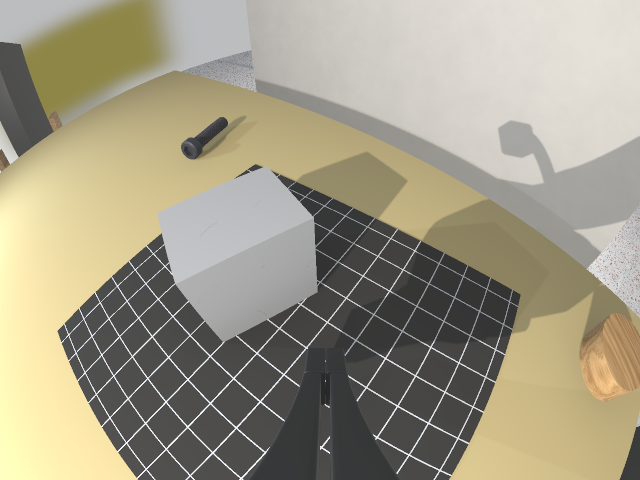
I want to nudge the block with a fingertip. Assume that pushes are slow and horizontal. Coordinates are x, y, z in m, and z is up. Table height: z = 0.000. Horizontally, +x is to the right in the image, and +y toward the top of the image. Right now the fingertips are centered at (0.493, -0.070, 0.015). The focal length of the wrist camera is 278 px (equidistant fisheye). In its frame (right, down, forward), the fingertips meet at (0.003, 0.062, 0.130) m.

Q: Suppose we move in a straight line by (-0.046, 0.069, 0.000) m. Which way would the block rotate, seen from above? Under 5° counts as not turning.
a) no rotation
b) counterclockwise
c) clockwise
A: b

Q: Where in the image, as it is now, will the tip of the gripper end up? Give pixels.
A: (252, 256)

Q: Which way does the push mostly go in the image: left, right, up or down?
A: up

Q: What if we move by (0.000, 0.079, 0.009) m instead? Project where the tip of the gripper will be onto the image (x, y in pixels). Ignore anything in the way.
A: (324, 235)

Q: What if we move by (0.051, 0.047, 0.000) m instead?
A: (409, 283)
